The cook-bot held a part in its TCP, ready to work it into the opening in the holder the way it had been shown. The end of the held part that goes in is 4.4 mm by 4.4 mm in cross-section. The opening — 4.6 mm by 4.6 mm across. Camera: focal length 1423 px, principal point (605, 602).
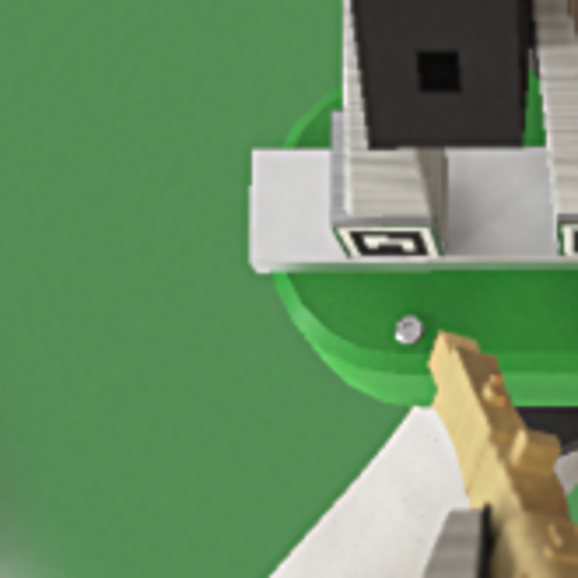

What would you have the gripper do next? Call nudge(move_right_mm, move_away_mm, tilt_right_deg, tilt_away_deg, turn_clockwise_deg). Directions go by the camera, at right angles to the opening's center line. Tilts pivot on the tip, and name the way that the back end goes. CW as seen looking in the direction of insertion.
nudge(-6.5, -30.5, -13, 9, -24)

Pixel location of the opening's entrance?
(438, 72)

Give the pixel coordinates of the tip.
(451, 351)

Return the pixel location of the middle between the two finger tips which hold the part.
(555, 533)

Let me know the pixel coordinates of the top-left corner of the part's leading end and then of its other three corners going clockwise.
(440, 330), (474, 339), (462, 372), (428, 363)

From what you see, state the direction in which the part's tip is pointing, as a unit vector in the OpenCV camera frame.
[-0.26, -0.56, 0.79]

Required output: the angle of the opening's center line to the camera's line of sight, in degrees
22°

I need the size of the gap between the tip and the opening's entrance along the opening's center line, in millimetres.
6.5 mm

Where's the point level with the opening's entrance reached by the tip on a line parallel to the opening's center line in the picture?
(455, 323)
